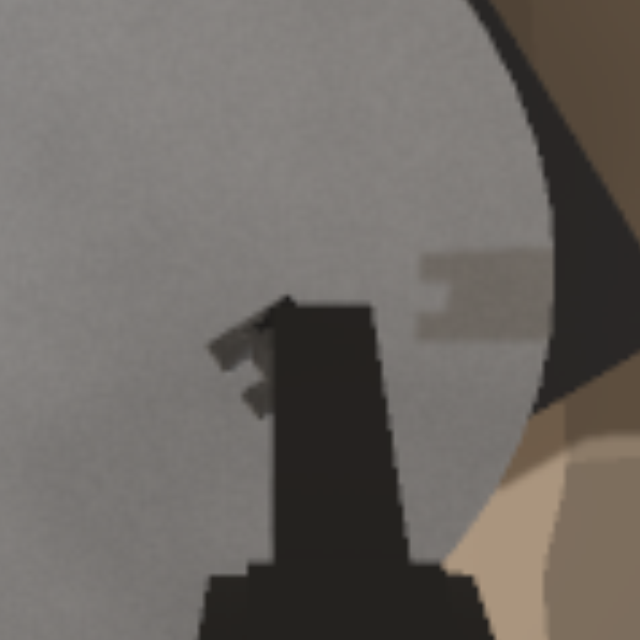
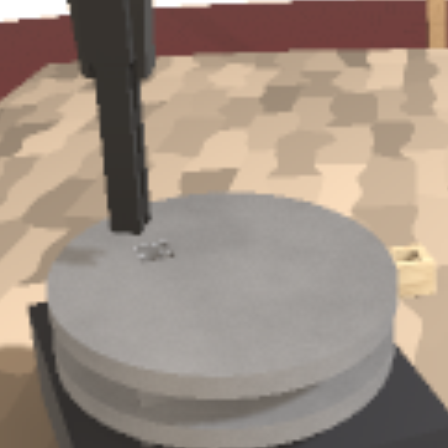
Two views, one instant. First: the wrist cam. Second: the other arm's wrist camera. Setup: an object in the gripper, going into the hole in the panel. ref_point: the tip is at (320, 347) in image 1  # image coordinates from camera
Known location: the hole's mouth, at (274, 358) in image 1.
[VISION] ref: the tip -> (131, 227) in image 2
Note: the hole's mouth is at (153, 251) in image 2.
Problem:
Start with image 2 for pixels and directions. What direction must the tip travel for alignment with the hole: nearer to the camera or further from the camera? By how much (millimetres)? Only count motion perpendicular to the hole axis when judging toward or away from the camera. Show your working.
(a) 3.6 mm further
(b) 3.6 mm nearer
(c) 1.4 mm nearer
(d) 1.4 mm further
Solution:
Image 2: tip at (131, 227), hole at (153, 251)
Image 1: tip at (320, 347), hole at (274, 358)
Let g be the gap along the axis, d the offset away from image 2's camera, and s the offset to the right in image 2
s ≈ -5.5 mm
In image 2 it looks 6.9 mm out along the axis: 0.87 g + 0.49 d + 0.01 s = 6.9
In image 1 it looks -0.9 mm out along the axis: 0.39 g + 0.87 d + 0.31 s = -0.9
Solving: g = 10.0 mm, d = -3.6 mm
So: a

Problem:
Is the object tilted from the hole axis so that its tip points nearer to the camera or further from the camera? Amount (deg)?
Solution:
0 deg

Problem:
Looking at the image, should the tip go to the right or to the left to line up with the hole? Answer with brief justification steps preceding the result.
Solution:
Tip at (131, 227), hole at (153, 251)
Gap along the axis ≈ 10.0 mm
Pushed straight in, it lands at (134, 260)
Its miss has a component of 20.2 px to the left
Scale that way ≈ 3.69 px/mm
Offset = 20.2 / 3.69 = 5.5 mm
So: Right

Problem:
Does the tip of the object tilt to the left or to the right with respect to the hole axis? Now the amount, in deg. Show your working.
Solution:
Tip at (131, 227)
50 mm back along its center line: (114, 45)
If it were straight, that would be at (113, 46)
The difference has a component of 0.7 px to the right
At about 4.12 px/mm, that's 0.7 / 4.12 = 0.2 mm
Its rear end leans asin(0.2 / 50) = 0° that way
So: 0 deg

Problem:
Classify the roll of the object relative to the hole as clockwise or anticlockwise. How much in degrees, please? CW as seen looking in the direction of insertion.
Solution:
Clockwise, 34 deg

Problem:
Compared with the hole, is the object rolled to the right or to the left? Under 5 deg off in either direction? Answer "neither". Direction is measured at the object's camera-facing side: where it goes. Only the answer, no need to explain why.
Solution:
Left
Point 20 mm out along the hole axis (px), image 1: (276, 453)
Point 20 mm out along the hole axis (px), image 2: (148, 185)
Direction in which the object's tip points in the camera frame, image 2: [0.11, 0.80, 0.59]
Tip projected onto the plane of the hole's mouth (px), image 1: (317, 305)

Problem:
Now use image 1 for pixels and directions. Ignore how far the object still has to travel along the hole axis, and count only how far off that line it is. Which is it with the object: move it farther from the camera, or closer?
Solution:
Move it farther from the camera, 5.1 mm.
